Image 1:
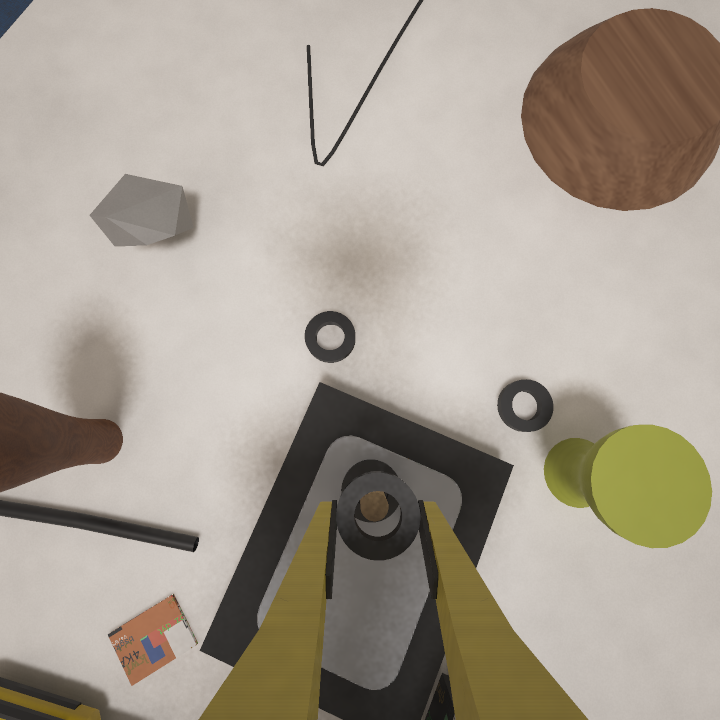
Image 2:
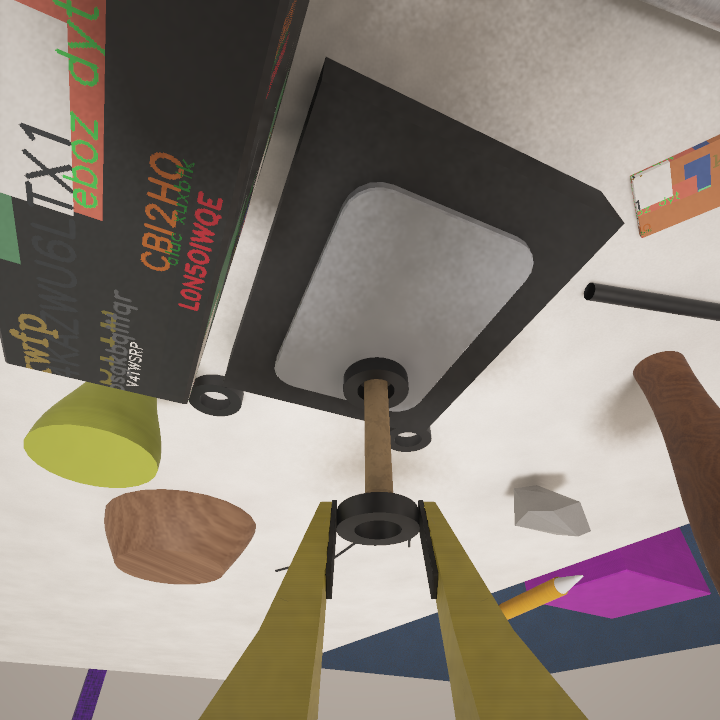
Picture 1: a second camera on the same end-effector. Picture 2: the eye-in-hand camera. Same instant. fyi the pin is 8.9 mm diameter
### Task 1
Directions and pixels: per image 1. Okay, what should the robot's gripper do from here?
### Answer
It's lined up and straight, so push it straight on.
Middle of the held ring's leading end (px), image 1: [377, 512]
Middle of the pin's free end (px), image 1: [374, 506]
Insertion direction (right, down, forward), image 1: [0.00, 0.16, 0.99]
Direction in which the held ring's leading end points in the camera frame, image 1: [0.01, 0.16, 0.99]
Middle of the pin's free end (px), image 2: [379, 494]
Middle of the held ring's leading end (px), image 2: [377, 509]
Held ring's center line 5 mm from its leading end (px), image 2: [377, 526]
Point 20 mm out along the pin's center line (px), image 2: [381, 561]
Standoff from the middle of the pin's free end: 5.3 mm
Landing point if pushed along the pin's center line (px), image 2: [376, 493]
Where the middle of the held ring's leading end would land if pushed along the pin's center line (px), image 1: [376, 509]
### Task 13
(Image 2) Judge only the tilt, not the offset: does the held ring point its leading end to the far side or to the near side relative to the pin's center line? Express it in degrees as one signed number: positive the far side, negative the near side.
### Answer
0.0
